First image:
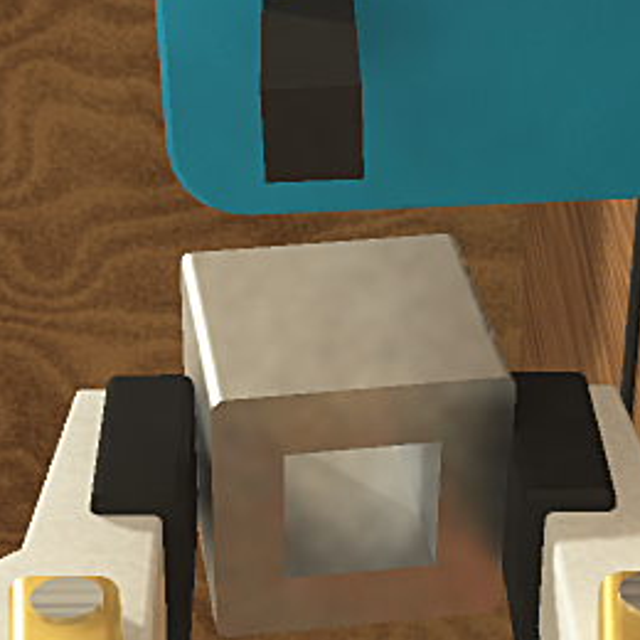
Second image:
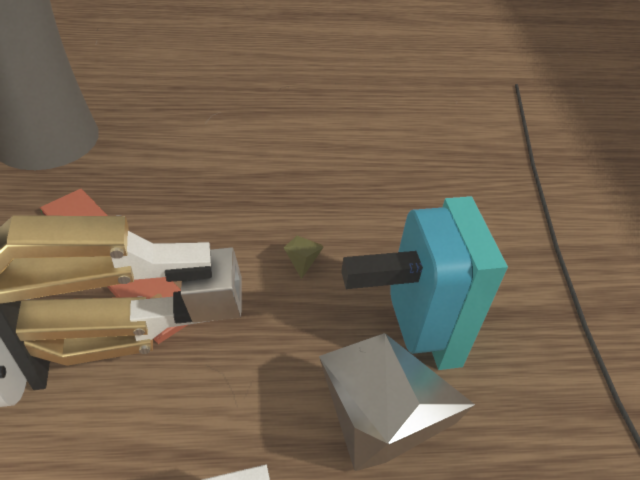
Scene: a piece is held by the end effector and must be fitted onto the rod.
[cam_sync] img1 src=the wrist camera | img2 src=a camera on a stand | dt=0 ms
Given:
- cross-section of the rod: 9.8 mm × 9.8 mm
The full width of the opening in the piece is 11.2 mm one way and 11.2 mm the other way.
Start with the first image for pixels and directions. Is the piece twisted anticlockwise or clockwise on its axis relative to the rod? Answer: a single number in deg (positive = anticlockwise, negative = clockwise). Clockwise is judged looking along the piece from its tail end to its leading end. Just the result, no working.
-2
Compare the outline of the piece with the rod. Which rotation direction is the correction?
Counterclockwise
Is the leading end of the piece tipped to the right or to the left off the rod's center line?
left
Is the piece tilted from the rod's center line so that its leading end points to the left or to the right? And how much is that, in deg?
8° left
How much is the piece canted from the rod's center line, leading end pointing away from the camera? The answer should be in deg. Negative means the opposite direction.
-6
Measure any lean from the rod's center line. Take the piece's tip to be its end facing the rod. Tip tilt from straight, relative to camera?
6° toward the camera.
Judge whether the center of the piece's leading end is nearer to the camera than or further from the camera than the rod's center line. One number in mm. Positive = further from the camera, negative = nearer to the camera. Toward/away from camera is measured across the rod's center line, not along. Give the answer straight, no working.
0.2
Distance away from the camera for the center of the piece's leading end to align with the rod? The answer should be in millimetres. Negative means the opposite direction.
-0.2
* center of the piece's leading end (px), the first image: [318, 357]
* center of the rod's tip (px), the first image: [312, 134]
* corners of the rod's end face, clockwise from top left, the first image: [259, 89], [361, 85], [364, 178], [265, 183]
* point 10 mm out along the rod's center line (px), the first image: [314, 176]
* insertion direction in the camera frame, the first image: [0.00, -0.51, 0.86]
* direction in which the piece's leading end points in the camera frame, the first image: [-0.14, -0.58, 0.80]
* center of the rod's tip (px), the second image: [344, 273]
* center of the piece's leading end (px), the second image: [237, 282]
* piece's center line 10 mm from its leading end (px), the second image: [213, 285]
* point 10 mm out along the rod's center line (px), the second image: [321, 275]
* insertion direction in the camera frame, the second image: [0.98, -0.08, 0.17]
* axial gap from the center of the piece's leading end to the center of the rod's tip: 45.3 mm
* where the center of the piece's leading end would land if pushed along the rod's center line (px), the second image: [344, 272]
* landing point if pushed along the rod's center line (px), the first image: [311, 136]
